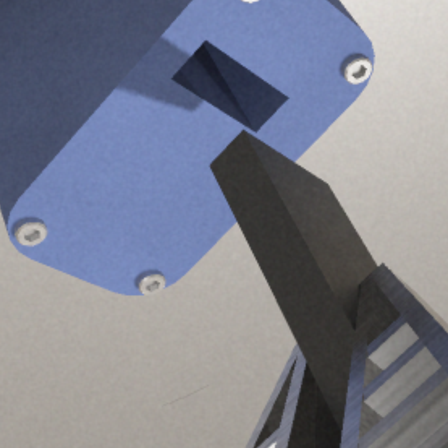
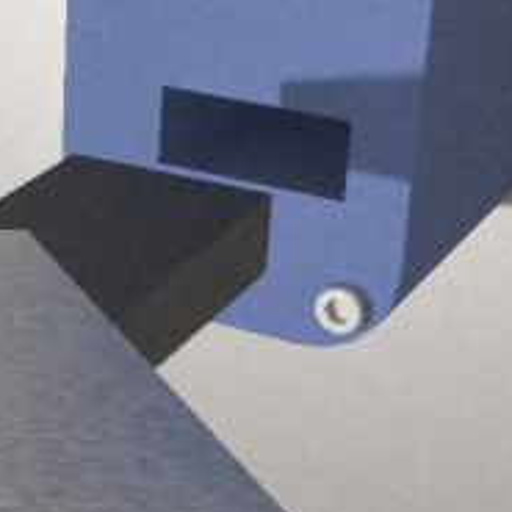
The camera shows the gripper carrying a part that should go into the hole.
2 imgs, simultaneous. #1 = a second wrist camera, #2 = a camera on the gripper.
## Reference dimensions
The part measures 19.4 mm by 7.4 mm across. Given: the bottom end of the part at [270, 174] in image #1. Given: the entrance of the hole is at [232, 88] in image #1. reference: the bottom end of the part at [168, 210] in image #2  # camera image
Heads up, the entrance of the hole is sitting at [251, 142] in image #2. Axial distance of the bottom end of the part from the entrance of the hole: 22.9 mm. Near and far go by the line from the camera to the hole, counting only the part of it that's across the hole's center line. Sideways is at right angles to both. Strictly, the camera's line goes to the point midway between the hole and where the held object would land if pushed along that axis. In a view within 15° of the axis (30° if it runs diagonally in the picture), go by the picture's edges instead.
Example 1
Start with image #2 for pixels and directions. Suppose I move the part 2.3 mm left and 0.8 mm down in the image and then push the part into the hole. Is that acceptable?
Yes. It's already straight, so go ahead.
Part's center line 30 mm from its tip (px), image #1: [348, 315]
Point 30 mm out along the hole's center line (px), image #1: [301, 206]
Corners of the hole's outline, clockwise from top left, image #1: [205, 39], [289, 97], [255, 132], [170, 78]
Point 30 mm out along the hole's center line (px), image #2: [108, 239]
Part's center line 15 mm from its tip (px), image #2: [91, 267]
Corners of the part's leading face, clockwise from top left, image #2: [74, 152], [273, 193], [267, 271], [72, 227]
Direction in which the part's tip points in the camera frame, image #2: [0.53, -0.35, 0.78]
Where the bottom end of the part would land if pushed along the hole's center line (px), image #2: [273, 138]
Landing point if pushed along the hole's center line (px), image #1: [219, 86]
